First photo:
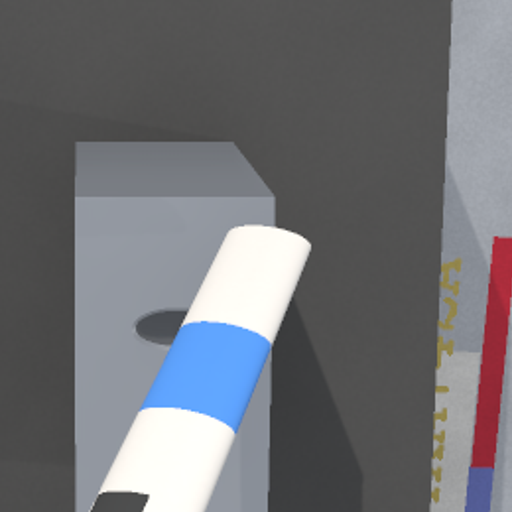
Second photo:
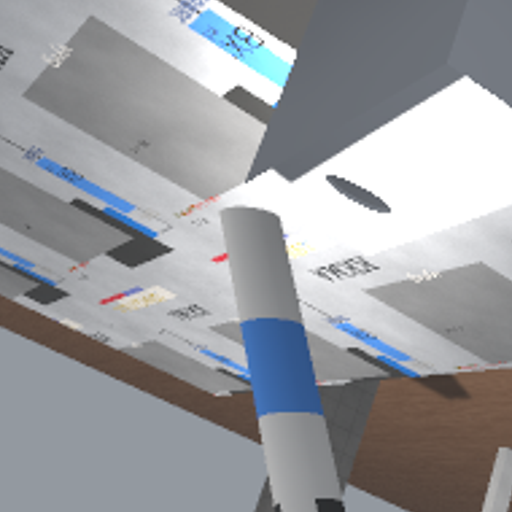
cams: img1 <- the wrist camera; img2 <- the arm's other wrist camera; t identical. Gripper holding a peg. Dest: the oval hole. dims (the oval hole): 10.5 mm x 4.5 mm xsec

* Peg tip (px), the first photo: [268, 241]
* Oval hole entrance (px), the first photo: [178, 329]
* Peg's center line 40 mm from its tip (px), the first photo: [163, 474]
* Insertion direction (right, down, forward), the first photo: [0.00, -0.17, 0.99]
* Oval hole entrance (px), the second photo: [358, 194]
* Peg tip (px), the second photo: [250, 215]
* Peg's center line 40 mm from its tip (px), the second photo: [302, 468]
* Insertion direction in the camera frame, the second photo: [0.31, -0.89, 0.32]
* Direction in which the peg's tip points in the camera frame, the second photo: [-0.21, -0.86, 0.46]
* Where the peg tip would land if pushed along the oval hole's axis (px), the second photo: [263, 182]
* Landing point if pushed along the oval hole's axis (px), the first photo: [262, 231]
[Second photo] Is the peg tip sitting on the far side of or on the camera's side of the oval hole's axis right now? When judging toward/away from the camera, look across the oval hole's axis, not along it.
Far side
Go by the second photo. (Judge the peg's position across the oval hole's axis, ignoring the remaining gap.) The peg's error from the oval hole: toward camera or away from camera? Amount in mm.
Away from camera, 7.9 mm.
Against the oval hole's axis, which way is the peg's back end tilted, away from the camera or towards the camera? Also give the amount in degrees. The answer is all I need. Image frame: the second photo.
Towards, 15 deg
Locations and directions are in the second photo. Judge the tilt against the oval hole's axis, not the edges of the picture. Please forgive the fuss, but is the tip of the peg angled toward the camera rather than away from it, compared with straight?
No
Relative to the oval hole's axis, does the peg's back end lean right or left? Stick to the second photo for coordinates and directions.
Right
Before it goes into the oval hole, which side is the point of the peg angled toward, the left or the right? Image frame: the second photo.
It's angled toward the left.
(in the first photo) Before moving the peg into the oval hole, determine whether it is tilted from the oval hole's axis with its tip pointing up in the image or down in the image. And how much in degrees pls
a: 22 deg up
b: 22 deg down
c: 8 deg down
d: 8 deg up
a
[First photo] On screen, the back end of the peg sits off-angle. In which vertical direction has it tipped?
Down
